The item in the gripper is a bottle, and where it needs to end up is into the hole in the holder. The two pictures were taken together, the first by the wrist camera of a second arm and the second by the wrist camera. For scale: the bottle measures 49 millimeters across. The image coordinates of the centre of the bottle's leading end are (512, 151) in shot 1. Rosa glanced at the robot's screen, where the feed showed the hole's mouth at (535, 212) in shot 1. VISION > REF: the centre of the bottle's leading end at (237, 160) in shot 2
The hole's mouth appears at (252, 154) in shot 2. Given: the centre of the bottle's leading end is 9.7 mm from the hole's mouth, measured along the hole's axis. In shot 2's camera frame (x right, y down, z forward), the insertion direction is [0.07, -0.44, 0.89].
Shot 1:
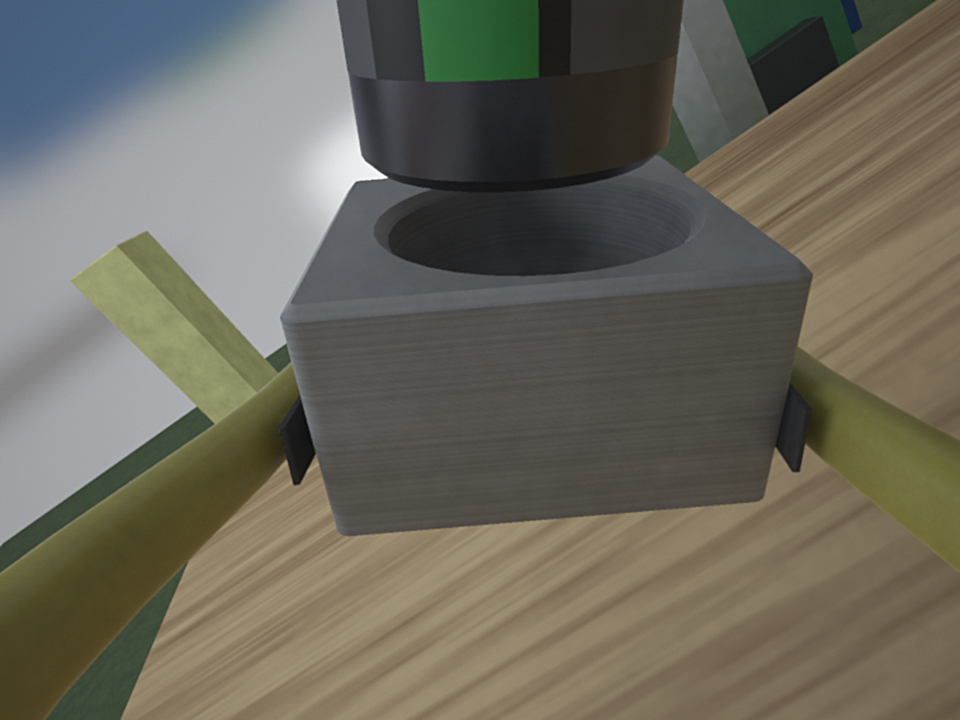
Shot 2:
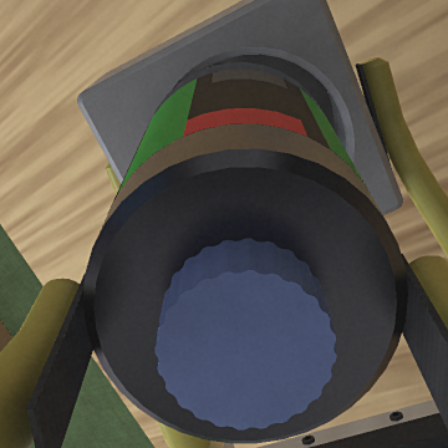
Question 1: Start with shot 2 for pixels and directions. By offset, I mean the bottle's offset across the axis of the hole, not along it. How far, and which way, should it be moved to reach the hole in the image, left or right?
3.9 mm right
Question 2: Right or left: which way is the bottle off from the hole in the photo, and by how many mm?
Left, 3.9 mm
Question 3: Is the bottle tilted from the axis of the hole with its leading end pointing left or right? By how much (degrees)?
Left, 1 deg
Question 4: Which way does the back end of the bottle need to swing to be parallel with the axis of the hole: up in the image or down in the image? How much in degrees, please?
Up, 1 deg
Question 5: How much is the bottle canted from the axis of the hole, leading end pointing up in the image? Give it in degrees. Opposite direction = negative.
+1
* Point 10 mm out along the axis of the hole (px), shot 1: (533, 151)
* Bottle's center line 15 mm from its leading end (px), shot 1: (509, 49)
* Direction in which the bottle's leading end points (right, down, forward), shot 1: [0.06, 0.85, 0.52]
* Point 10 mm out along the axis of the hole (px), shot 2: (252, 163)
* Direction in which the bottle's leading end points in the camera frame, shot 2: [0.05, -0.45, 0.89]
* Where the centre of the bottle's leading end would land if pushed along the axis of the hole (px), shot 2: (237, 152)
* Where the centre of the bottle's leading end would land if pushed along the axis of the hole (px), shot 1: (515, 209)
